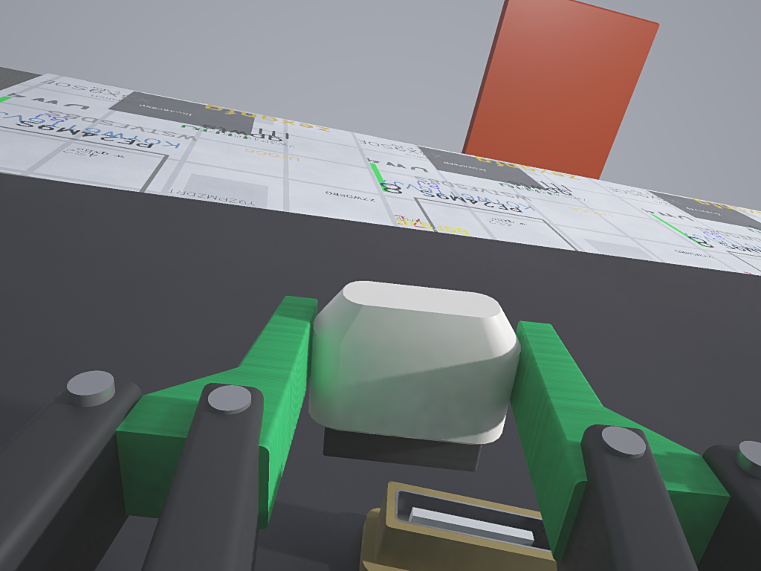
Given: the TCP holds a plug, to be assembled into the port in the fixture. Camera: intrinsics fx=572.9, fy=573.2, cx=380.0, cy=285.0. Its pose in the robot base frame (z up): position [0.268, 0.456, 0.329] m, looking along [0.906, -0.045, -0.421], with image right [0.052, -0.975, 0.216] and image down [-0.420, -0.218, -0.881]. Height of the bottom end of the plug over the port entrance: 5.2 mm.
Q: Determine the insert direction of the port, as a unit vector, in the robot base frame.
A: [0.00, 0.00, -1.00]

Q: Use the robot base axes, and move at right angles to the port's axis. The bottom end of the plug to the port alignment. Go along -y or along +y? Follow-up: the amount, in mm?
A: -y, 14.4 mm

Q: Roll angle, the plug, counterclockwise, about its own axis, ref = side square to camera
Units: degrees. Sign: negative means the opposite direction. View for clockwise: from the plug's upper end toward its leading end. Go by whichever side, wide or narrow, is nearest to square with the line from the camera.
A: 4.7

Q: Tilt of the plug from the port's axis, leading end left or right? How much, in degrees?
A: right, 6.7 degrees

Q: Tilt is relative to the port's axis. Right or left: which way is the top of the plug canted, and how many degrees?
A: Left, 6.7 degrees

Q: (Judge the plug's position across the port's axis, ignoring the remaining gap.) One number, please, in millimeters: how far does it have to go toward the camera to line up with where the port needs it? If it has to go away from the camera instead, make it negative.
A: +2.4 mm

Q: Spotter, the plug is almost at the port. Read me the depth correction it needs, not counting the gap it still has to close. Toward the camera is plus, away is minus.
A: +2.4 mm

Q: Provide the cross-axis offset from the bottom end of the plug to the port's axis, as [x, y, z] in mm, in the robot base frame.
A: [-6.6, -14.4, 0.0]

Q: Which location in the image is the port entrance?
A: (474, 520)

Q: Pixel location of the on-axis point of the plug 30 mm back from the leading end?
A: (421, 299)

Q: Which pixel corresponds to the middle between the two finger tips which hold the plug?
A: (413, 342)

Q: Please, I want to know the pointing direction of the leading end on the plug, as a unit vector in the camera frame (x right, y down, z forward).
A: [-0.10, 0.90, 0.42]

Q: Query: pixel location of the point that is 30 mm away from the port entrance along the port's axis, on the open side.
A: (532, 375)

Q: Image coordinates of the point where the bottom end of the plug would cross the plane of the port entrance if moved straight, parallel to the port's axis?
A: (393, 475)
